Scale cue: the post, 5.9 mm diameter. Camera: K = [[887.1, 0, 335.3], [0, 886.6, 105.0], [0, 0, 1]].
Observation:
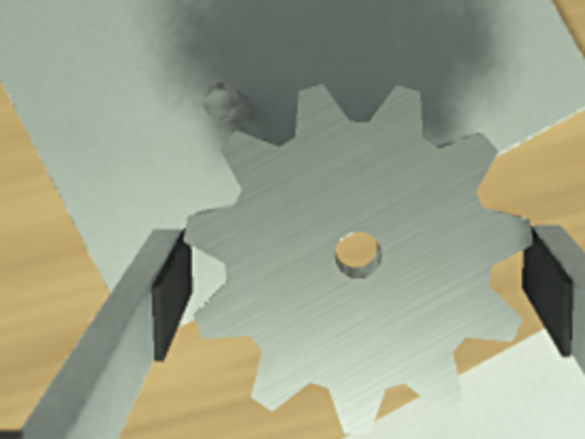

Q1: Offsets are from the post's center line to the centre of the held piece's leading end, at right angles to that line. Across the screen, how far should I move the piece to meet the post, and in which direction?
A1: 21 mm to the left
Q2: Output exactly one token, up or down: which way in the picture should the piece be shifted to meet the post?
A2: up
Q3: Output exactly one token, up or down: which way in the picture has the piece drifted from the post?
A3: down
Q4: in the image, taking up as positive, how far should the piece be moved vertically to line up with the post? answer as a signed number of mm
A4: +23 mm
